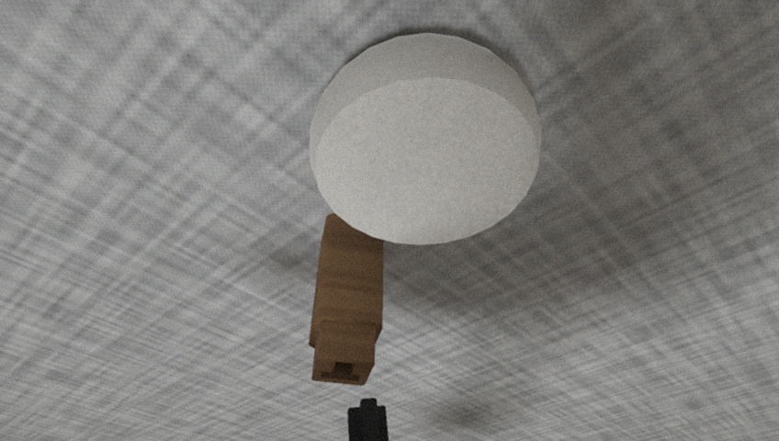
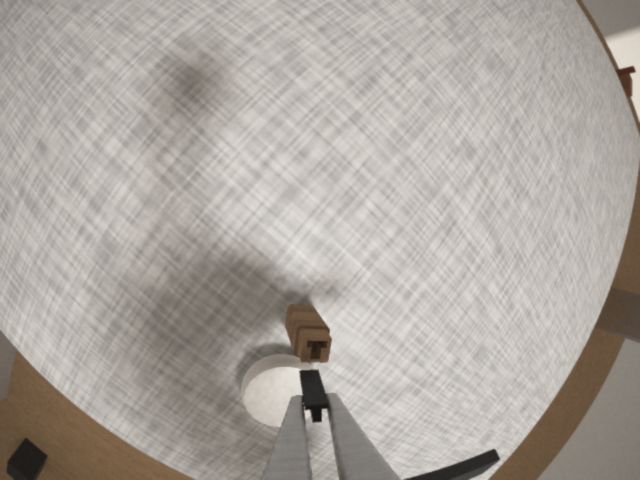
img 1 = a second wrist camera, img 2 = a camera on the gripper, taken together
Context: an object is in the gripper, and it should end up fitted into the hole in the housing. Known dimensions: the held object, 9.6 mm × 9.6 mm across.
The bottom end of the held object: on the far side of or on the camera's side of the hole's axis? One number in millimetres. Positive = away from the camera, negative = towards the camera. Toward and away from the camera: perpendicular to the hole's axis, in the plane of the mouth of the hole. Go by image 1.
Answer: -8.9

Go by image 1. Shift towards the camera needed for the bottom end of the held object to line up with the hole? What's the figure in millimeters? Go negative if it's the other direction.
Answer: -8.9

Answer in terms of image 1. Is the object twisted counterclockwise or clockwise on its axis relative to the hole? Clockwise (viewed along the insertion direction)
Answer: counterclockwise

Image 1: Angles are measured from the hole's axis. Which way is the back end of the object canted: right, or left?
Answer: It's canted right.

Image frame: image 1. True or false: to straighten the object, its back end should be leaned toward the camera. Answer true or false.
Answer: true

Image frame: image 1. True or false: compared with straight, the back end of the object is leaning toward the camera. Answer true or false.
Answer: false
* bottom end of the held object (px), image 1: [367, 403]
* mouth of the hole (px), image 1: [342, 371]
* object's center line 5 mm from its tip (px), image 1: [368, 424]
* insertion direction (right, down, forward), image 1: [0.00, -0.75, 0.67]
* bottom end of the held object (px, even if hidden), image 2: [308, 377]
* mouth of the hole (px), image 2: [316, 350]
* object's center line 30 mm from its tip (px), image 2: [316, 409]
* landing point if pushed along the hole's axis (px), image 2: [304, 365]
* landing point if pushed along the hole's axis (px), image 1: [368, 357]

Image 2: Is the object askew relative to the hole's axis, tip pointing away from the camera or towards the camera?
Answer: away

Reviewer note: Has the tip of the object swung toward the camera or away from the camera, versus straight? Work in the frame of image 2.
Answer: The tip has swung 7° away from the camera.
